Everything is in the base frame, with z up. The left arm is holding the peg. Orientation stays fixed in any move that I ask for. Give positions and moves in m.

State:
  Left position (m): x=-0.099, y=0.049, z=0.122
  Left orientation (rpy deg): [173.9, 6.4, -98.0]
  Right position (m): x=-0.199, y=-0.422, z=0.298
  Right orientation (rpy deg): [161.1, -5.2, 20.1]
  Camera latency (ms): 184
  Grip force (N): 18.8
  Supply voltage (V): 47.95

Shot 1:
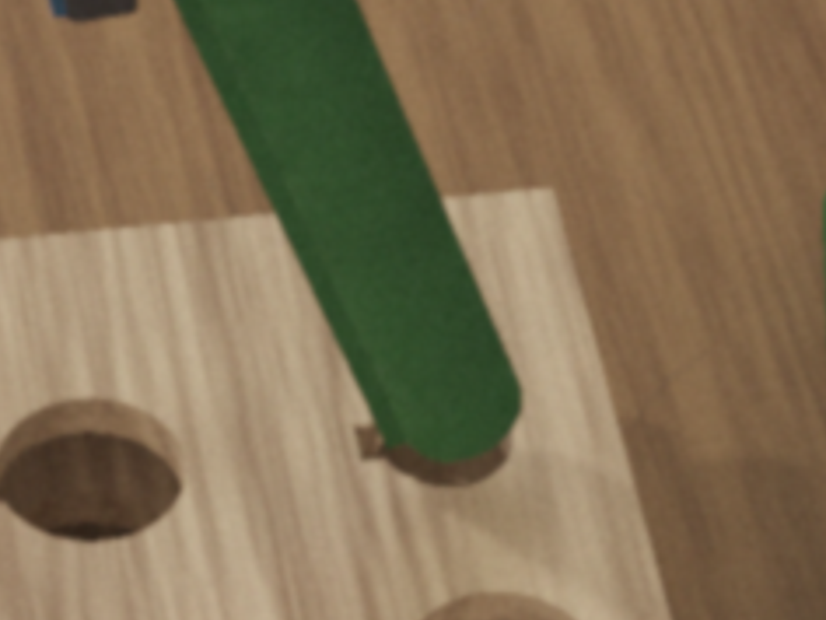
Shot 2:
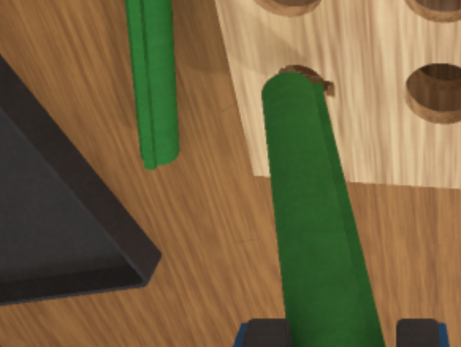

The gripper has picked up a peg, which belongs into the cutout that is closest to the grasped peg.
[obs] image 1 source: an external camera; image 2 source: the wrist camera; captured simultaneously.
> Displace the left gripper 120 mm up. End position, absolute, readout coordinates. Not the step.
x=-0.099, y=0.049, z=0.242
